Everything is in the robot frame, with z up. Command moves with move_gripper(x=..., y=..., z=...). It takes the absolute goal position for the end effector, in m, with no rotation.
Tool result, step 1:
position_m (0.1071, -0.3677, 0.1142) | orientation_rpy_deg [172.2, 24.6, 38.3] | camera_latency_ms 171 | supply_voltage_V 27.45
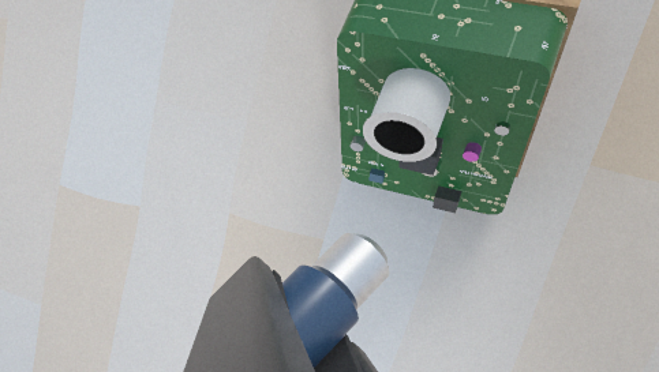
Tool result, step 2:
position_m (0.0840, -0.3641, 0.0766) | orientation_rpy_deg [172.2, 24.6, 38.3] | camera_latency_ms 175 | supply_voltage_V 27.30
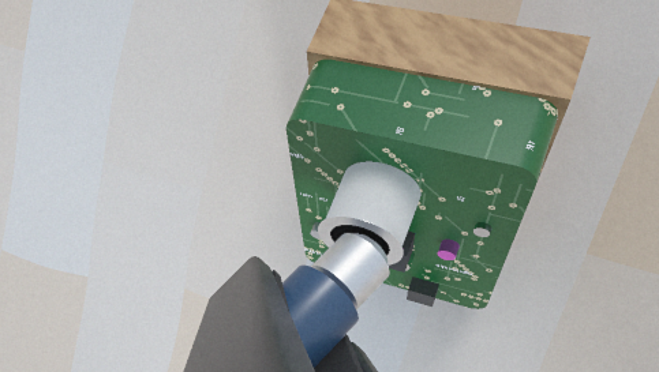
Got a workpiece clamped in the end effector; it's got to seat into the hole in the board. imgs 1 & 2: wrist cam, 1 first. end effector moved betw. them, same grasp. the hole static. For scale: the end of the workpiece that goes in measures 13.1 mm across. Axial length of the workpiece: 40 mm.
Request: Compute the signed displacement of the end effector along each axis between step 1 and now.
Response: (-0.0231, 0.0036, -0.0376)
